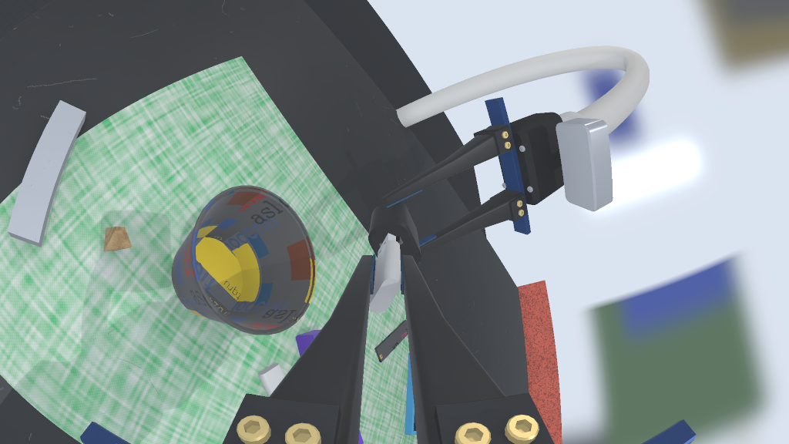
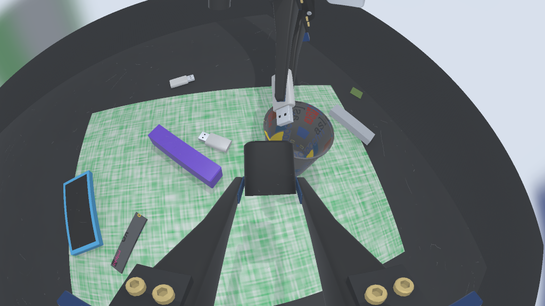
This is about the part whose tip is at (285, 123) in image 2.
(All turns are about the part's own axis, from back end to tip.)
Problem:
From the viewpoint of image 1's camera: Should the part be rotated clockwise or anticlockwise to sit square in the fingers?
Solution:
anticlockwise

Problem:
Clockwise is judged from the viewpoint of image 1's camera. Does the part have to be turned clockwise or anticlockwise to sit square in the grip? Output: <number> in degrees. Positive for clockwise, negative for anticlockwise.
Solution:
-26
